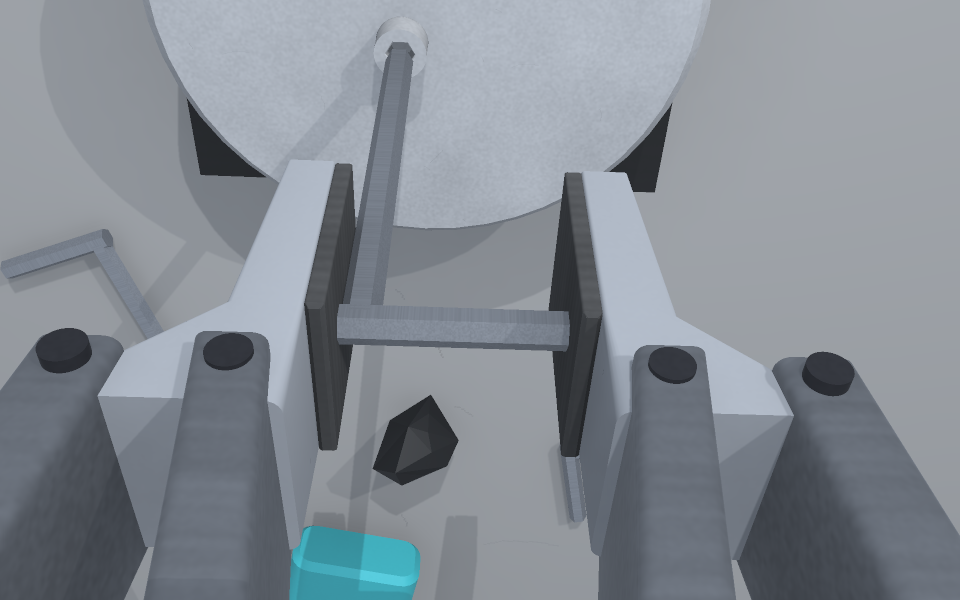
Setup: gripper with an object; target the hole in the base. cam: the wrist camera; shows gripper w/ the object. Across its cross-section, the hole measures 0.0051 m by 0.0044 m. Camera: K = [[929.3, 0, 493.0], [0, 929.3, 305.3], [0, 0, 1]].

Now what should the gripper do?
It's lined up and straight, so push it straight in.

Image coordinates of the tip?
(399, 59)

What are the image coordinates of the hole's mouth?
(400, 54)

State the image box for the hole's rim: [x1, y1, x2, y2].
[386, 42, 413, 66]

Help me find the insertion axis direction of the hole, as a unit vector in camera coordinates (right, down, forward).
[-0.01, -0.65, 0.76]

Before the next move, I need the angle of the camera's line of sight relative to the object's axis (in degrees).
26

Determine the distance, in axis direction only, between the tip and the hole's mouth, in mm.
2.1

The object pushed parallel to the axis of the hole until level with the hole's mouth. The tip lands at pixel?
(400, 54)
